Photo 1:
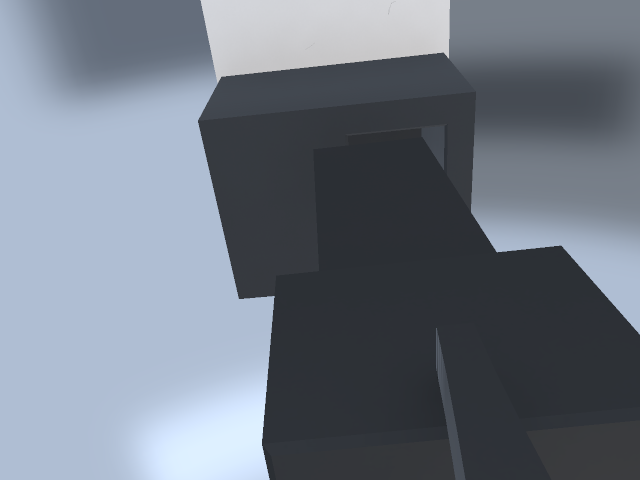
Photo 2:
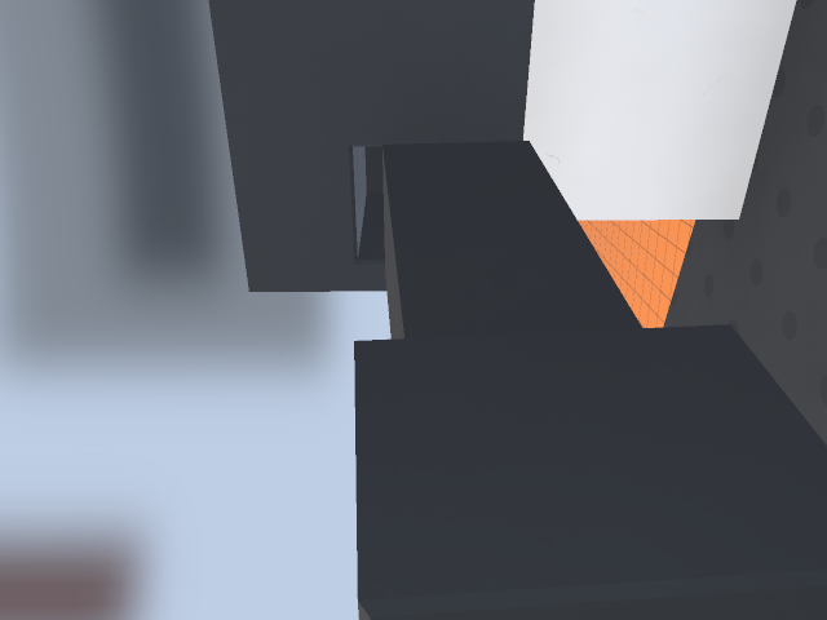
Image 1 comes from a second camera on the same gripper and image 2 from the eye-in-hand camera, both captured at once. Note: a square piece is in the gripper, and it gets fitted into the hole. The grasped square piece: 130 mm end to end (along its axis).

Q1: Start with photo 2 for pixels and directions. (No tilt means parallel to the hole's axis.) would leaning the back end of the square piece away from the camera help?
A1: no
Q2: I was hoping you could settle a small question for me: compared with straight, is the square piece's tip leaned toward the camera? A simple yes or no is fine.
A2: Yes
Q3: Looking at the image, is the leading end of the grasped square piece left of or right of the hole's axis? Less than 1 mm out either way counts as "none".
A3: Right
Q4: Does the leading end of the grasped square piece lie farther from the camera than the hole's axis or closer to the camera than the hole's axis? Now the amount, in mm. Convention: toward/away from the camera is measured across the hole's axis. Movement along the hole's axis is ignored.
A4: 11.9 mm closer
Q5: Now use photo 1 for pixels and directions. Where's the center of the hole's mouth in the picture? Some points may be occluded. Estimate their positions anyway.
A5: [397, 175]
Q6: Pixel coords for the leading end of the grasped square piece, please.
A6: [370, 192]
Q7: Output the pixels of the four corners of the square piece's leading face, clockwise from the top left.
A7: [317, 151], [418, 139], [420, 230], [327, 240]
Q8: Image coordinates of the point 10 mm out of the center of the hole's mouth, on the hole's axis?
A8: [401, 186]
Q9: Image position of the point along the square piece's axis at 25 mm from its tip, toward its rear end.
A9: [379, 223]
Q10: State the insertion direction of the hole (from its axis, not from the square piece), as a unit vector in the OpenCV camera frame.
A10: [-0.01, -0.53, 0.85]
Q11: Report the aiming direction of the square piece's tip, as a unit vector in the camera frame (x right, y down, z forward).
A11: [-0.03, -0.46, 0.89]
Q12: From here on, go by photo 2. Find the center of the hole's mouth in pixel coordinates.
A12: [416, 206]
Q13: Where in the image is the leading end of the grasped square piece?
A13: [453, 208]
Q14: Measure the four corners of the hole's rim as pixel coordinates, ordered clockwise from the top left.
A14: [352, 147], [480, 147], [474, 260], [357, 261]
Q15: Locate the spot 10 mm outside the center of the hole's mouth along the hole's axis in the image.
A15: [416, 220]
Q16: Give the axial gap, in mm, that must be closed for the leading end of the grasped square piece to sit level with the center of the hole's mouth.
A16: 30.2 mm
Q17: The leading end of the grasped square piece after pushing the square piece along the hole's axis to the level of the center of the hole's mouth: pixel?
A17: [447, 166]
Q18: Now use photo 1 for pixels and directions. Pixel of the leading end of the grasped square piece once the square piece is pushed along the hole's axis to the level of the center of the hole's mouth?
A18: [364, 157]
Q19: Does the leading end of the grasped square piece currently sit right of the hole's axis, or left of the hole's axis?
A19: Left
